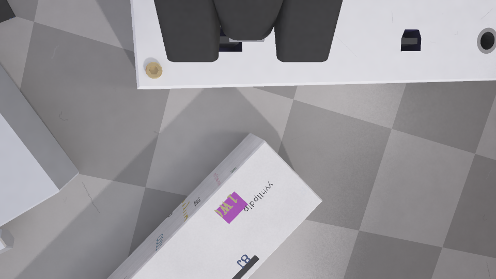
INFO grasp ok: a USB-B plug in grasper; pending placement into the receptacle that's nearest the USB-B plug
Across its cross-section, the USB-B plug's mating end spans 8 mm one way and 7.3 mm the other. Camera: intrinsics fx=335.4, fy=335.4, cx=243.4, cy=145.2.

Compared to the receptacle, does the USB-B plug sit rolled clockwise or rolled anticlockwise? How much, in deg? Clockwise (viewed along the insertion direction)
clockwise, 2 degrees
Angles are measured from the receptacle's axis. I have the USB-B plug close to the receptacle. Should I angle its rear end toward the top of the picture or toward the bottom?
Bottom
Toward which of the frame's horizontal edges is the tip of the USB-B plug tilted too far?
Toward the bottom edge
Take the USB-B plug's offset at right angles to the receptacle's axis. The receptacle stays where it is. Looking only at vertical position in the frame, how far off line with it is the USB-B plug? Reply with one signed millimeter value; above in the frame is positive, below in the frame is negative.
-1.3 mm
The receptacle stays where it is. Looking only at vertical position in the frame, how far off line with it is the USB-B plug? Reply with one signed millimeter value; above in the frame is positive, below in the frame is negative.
-1.3 mm
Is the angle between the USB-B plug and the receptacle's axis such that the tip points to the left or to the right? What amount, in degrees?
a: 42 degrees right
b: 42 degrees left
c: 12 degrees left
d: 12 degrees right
d
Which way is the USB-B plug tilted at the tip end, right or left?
Right
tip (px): (246, 25)
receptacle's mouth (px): (229, 39)
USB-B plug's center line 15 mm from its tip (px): (247, 5)
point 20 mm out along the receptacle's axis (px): (242, 28)
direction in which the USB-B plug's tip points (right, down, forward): [0.00, -0.11, 0.99]
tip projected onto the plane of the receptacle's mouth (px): (225, 43)
